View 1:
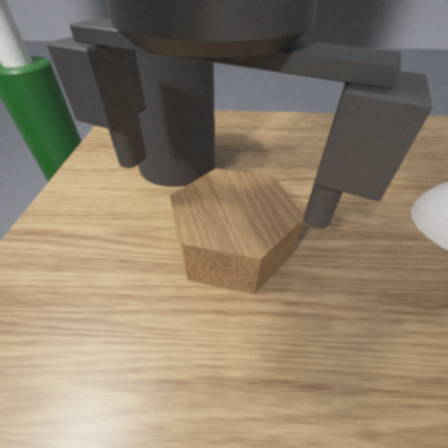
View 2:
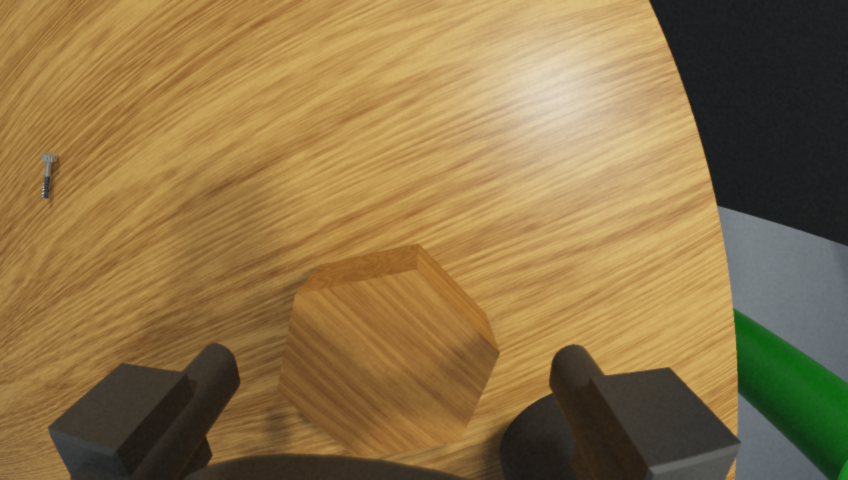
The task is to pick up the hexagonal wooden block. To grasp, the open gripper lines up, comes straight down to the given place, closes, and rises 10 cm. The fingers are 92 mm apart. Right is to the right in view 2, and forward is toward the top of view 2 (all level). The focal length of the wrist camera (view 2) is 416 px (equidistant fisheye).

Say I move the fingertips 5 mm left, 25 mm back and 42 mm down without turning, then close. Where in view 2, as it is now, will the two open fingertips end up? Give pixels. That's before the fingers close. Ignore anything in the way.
(278, 369) and (502, 370)

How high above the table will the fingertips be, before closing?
17 mm

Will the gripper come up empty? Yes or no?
No

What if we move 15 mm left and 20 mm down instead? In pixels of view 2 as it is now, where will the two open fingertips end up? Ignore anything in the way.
(222, 336) and (487, 341)

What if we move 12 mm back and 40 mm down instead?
(283, 344) and (517, 344)
